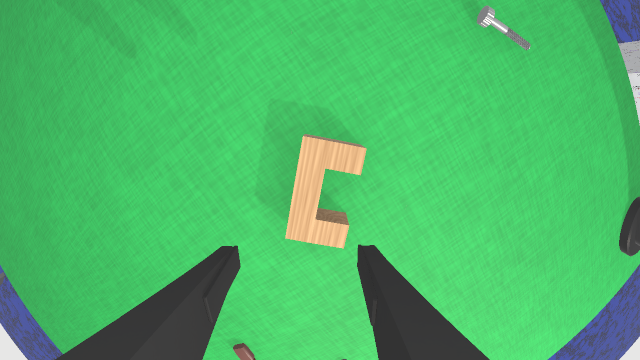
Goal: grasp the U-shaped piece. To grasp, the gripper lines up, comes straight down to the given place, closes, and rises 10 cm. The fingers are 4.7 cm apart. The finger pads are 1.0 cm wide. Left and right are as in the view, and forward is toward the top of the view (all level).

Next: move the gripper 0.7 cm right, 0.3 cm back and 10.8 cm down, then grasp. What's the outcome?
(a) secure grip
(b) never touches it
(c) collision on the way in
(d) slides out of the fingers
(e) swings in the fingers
a
